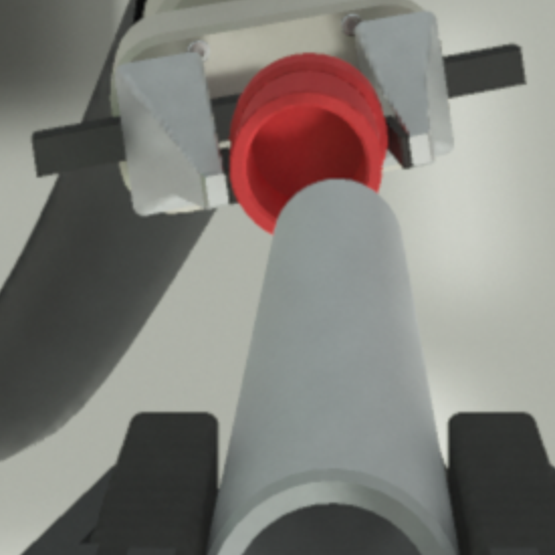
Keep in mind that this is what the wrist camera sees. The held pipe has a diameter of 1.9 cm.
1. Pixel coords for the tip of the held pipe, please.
[337, 246]
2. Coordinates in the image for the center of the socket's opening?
[306, 167]
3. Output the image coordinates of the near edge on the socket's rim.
[308, 107]
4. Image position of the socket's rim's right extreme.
[366, 169]
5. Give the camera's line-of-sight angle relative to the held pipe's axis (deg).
18°
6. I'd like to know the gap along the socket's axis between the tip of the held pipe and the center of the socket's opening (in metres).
0.0221 m
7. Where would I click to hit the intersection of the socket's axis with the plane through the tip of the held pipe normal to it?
[302, 216]
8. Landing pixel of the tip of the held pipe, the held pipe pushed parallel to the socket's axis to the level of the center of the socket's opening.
[337, 193]
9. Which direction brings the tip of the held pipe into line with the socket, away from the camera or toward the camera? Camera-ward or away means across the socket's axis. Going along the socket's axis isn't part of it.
toward
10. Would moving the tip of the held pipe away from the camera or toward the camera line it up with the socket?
toward
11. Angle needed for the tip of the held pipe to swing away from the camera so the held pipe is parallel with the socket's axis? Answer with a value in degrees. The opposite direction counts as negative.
-4
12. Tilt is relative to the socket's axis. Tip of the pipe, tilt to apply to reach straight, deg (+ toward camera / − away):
4°
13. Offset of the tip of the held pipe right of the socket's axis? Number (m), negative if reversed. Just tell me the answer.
0.0053
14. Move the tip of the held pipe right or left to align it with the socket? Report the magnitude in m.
left, 0.0053 m
